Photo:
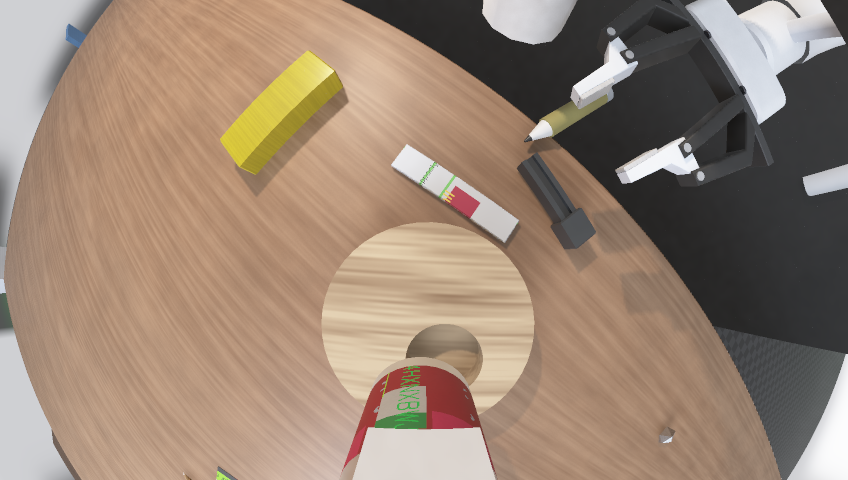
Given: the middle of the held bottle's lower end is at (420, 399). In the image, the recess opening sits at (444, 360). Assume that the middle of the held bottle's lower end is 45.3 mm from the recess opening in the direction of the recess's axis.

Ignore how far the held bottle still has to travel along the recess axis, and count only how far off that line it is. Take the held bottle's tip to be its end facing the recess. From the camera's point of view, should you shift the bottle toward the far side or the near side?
The near side
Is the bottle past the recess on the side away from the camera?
Yes
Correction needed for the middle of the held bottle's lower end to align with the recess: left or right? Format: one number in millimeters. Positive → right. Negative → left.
10.9
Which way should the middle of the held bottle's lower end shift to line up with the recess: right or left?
right
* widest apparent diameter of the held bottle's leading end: 90 px
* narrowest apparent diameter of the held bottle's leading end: 74 px
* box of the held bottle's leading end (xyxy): [375, 359, 465, 434]
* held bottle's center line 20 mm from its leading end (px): (420, 426)
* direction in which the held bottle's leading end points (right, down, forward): [0.00, 0.00, 1.00]
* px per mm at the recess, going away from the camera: 1.7
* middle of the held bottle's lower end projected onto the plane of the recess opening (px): (424, 364)
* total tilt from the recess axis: 4°
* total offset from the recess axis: 11.1 mm
